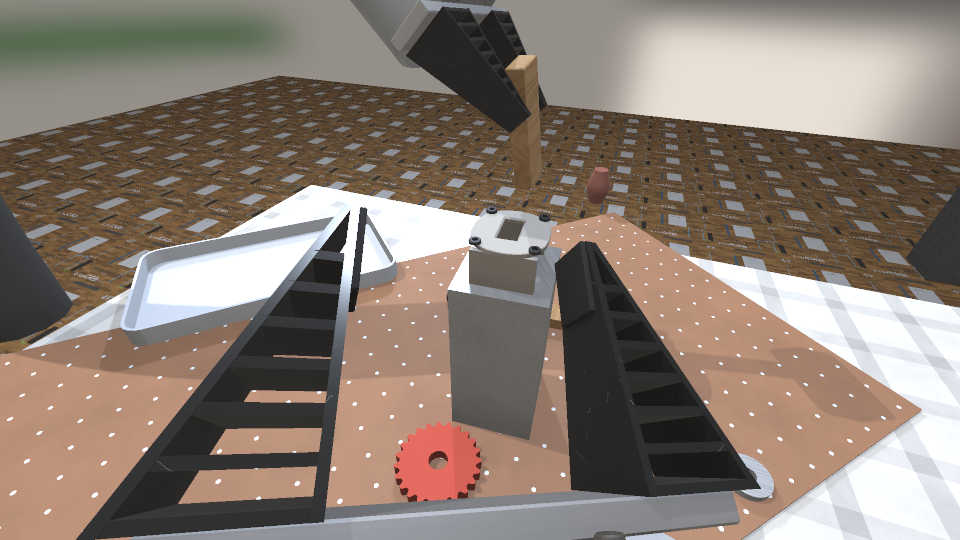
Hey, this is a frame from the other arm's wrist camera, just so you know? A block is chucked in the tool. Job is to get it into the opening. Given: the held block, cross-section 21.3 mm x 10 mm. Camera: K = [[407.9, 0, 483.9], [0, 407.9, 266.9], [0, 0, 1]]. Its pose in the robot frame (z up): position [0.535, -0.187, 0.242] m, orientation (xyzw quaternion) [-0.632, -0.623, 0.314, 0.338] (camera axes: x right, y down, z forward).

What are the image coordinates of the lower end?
[528, 179]
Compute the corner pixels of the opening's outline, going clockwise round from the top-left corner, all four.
[505, 217], [524, 220], [517, 240], [495, 237]
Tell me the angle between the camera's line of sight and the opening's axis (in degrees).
61 deg
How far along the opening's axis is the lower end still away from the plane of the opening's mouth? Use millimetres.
10 mm
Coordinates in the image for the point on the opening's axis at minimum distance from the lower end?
[512, 211]
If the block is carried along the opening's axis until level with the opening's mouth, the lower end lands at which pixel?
[527, 194]
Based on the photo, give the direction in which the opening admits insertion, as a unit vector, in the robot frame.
[0.00, 0.00, -1.00]
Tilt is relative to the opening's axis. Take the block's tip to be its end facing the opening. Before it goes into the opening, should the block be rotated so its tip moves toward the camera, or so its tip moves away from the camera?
It should be rotated so its tip moves toward the camera.
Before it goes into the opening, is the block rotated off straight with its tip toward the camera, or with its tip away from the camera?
It's rotated with its tip away from the camera.
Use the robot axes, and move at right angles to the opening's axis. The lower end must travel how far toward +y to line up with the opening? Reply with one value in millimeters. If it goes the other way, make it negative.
-14
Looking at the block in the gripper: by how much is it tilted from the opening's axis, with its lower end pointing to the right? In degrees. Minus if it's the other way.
8
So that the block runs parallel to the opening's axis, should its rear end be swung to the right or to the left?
Right
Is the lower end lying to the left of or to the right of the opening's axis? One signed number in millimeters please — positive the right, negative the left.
8
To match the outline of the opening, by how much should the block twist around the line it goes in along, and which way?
Anticlockwise, 8°.
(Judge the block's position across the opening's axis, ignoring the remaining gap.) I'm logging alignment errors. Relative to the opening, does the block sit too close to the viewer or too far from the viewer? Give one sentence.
It sits too far from the viewer.
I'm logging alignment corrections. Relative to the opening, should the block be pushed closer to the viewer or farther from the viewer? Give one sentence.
It should be pushed closer to the viewer.
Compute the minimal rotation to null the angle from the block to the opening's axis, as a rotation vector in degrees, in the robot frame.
[-9, -7, 0]
